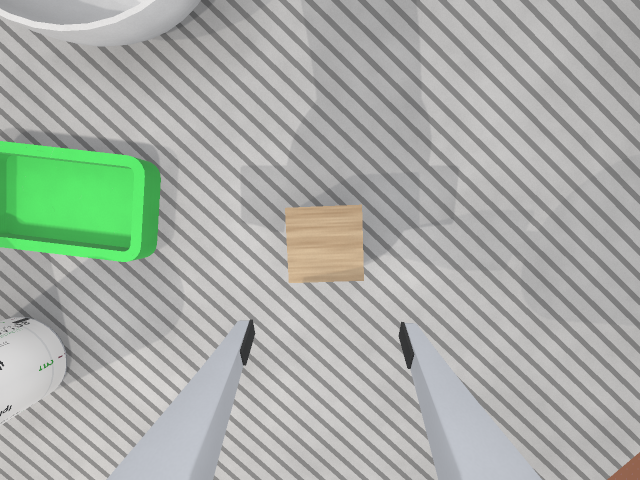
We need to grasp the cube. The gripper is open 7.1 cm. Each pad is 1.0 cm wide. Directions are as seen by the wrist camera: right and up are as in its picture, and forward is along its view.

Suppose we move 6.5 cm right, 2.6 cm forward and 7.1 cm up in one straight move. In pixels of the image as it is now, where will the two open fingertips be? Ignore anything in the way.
(375, 191) and (498, 192)

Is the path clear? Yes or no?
No
